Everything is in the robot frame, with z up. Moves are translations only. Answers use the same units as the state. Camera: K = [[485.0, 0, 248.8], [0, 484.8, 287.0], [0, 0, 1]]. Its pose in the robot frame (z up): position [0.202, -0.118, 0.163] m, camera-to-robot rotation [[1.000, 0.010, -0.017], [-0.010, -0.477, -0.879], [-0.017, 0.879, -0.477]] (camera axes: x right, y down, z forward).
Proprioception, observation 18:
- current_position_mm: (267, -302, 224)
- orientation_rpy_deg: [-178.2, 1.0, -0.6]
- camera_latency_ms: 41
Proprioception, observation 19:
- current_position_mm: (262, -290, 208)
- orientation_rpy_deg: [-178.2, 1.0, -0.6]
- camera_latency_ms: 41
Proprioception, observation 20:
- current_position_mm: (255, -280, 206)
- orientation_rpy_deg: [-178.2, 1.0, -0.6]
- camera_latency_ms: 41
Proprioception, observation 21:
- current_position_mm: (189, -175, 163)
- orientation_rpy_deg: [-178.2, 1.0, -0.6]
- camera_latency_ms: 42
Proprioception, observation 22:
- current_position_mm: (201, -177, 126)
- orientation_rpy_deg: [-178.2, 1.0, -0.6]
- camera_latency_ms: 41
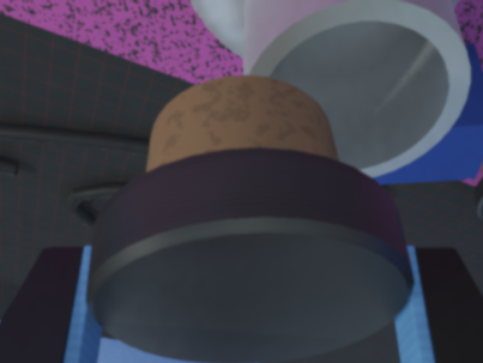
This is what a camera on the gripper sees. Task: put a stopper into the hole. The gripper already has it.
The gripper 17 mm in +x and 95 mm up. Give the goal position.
(218, -177, 221)
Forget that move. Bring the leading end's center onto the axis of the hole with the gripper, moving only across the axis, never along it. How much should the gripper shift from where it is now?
(18, -1, 0)
